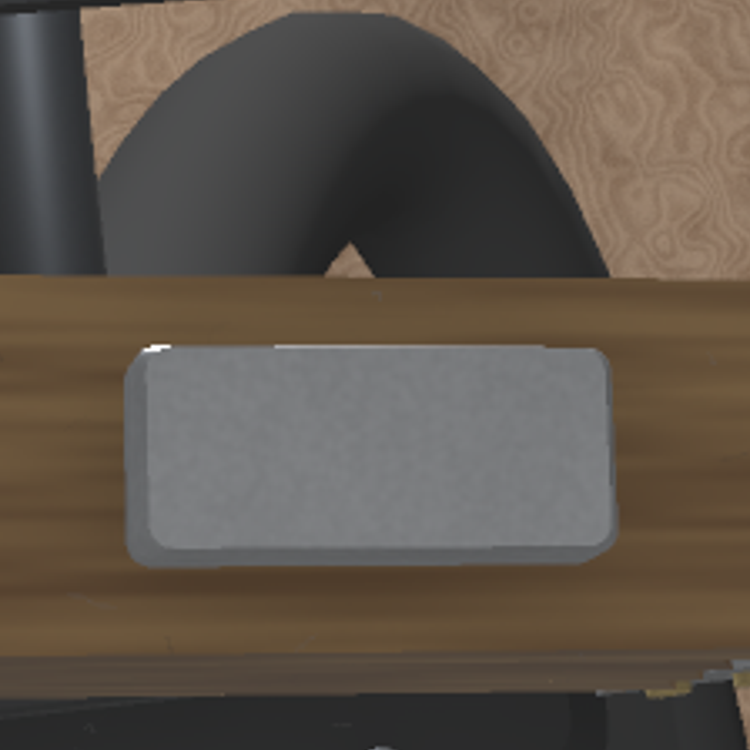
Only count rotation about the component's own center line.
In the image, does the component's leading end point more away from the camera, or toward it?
Toward
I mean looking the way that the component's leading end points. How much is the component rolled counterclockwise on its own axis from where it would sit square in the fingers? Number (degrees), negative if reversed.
6
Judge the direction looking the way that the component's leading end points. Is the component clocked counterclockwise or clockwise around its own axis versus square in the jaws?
Counterclockwise
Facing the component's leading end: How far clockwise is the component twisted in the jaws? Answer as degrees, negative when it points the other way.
6
